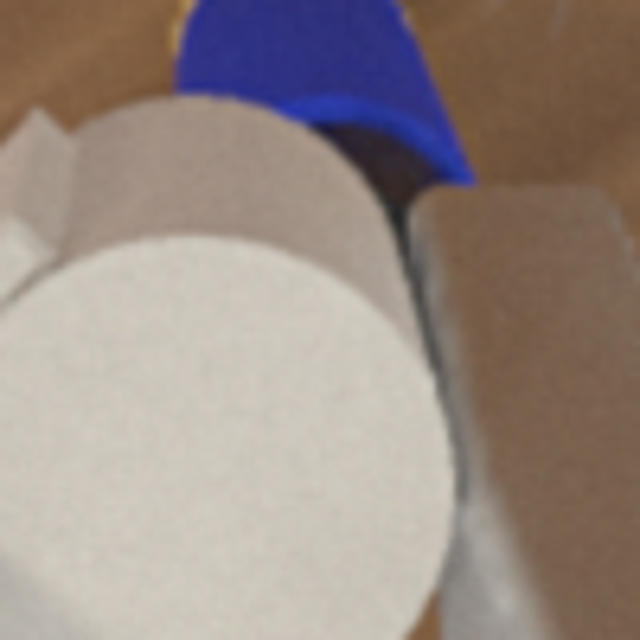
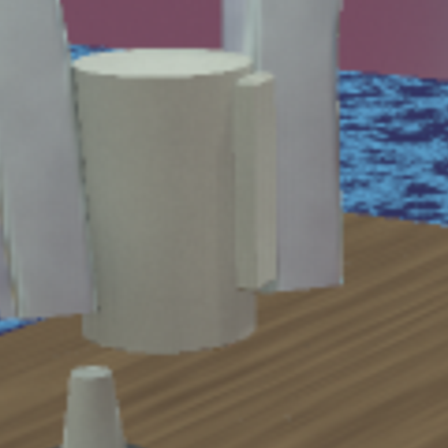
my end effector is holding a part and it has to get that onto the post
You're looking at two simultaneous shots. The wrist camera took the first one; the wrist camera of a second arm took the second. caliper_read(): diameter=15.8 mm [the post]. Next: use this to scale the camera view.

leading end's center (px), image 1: [192, 303]
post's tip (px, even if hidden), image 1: [355, 376]
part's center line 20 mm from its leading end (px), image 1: [192, 416]
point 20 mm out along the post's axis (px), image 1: [377, 494]
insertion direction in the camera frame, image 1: [0.00, -0.18, 0.98]
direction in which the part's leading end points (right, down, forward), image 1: [0.00, -0.18, 0.98]
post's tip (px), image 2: [91, 372]
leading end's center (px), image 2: [169, 330]
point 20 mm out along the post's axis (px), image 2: [84, 204]
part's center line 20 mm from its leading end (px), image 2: [164, 159]
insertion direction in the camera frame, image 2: [0.00, 0.96, 0.29]
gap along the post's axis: 5.5 mm
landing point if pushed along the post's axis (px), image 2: [170, 375]
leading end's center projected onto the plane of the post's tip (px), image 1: [192, 277]

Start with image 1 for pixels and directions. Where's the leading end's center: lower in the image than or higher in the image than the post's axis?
higher

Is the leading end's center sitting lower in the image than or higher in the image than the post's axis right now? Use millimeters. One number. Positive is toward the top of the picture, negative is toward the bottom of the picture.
5.0

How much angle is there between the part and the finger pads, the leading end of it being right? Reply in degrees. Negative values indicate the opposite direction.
0
